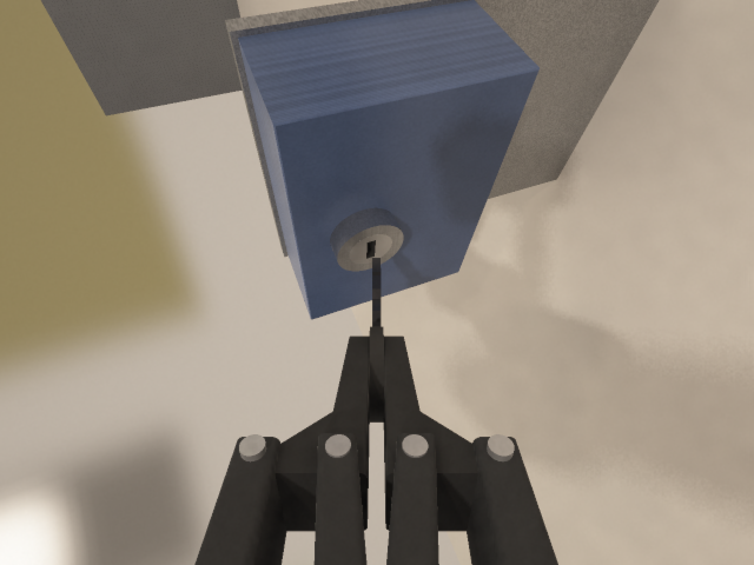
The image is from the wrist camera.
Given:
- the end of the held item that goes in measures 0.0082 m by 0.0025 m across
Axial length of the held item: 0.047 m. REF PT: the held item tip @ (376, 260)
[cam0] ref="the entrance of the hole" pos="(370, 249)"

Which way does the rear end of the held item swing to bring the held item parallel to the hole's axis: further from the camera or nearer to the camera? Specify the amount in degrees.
Further, 8°
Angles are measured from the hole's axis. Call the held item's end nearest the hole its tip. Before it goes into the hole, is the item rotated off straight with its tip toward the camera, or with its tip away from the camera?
It's rotated with its tip away from the camera.
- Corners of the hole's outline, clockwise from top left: (367, 242), (375, 239), (374, 256), (366, 258)
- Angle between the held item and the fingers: 26°
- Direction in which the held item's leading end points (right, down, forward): [0.00, -0.84, 0.54]
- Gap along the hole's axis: 4.7 mm
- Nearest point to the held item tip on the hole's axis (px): (376, 261)
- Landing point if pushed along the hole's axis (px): (371, 248)
